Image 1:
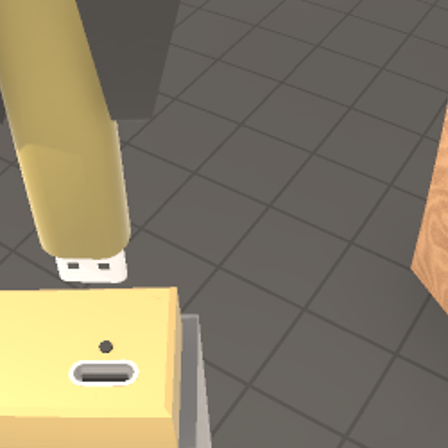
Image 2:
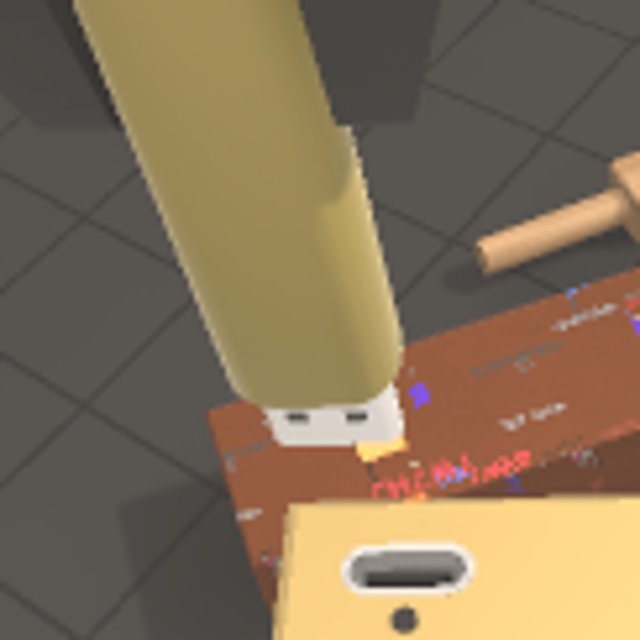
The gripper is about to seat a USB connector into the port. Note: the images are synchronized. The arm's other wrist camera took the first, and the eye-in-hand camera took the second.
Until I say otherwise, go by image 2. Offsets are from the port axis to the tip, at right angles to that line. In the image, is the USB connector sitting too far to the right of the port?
No
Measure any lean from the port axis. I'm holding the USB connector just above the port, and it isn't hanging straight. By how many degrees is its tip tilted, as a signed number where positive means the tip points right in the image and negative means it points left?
2°
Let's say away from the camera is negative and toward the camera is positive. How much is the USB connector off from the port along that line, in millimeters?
+0.9 mm
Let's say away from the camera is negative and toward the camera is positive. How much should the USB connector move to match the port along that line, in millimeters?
-0.9 mm
